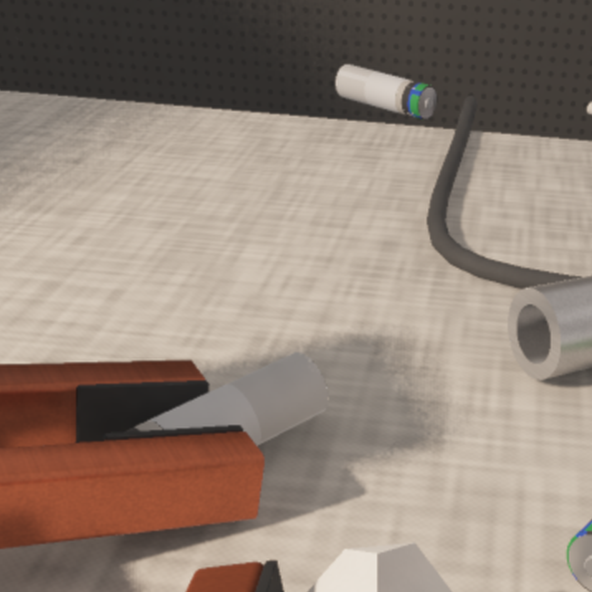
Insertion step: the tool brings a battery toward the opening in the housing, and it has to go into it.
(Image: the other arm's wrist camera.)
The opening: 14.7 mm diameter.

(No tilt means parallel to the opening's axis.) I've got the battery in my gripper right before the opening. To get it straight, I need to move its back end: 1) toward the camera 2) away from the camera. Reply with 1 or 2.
2
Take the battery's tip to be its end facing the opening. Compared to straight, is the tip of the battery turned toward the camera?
No
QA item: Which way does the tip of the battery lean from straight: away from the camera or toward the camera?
The tip leans 8° away from the camera.
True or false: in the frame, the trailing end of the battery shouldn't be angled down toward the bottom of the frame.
True
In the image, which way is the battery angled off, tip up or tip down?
Tip up
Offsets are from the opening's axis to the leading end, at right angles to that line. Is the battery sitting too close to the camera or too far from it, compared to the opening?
Too far
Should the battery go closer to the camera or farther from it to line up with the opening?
Closer
